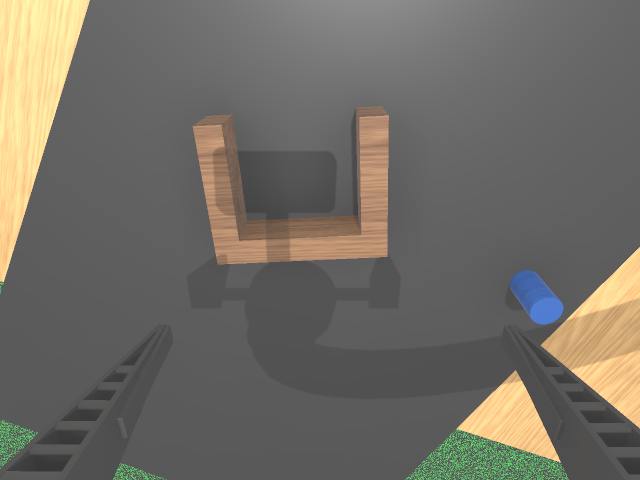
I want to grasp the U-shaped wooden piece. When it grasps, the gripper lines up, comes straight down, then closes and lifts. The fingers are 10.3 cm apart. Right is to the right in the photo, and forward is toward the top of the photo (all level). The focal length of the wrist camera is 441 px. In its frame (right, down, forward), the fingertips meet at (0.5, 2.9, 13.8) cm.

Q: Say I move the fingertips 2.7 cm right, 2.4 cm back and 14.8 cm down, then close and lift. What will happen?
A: The fingers miss it, and close on air.

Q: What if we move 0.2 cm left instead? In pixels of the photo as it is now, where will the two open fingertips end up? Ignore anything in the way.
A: (165, 333) and (494, 333)

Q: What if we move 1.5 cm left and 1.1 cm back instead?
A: (131, 359) and (450, 359)

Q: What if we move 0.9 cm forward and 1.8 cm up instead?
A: (146, 346) and (532, 346)

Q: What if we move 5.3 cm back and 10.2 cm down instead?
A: (241, 297) and (420, 297)
